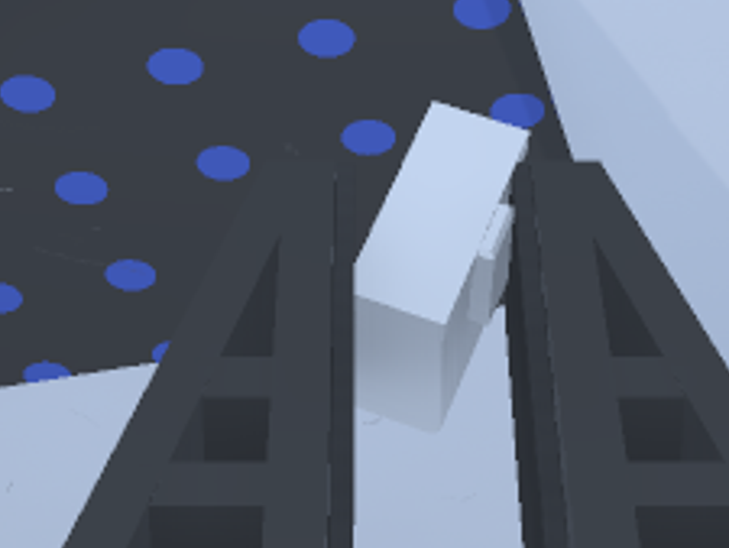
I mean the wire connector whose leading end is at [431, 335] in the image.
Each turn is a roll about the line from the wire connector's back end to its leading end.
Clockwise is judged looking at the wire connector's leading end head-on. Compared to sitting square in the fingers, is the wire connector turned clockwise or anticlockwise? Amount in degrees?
22 degrees anticlockwise
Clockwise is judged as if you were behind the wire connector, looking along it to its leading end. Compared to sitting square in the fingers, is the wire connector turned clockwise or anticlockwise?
clockwise
